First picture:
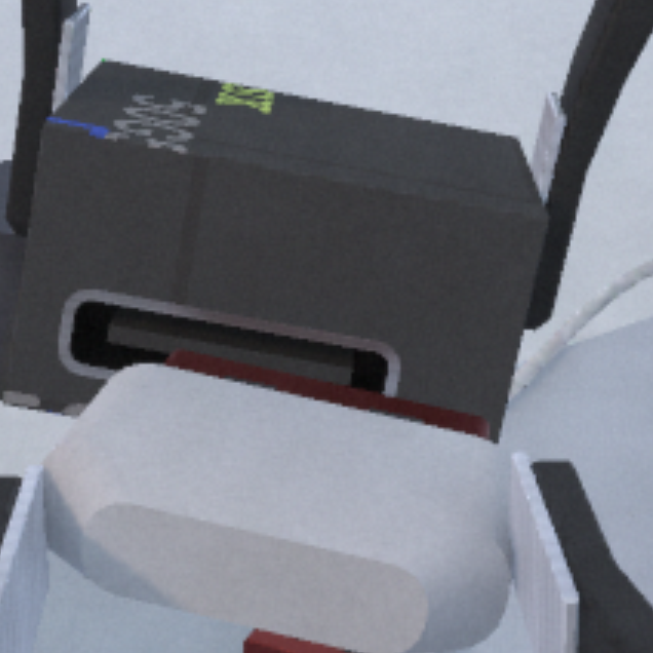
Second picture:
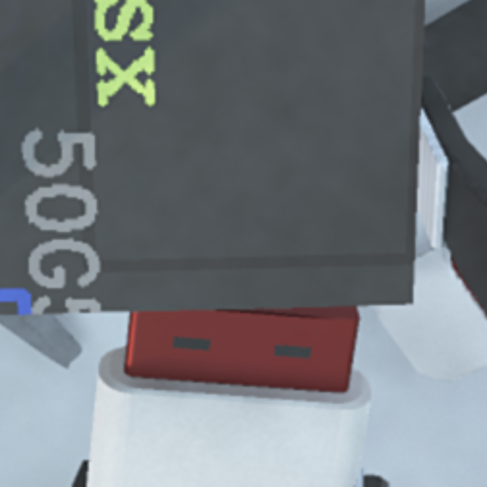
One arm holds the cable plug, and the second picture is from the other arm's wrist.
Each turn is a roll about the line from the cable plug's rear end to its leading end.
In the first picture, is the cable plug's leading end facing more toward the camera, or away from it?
Away
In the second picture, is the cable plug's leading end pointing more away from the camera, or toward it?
Toward
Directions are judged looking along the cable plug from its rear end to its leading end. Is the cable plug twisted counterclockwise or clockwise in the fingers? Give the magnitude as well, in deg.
Clockwise, 11.5°
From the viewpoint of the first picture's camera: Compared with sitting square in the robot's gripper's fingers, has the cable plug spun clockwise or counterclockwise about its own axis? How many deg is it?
Clockwise, 11.5°
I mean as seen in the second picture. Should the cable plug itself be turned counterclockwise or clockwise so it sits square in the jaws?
Clockwise
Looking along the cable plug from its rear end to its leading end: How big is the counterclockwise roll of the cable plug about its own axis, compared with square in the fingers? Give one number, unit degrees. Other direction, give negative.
-11.5
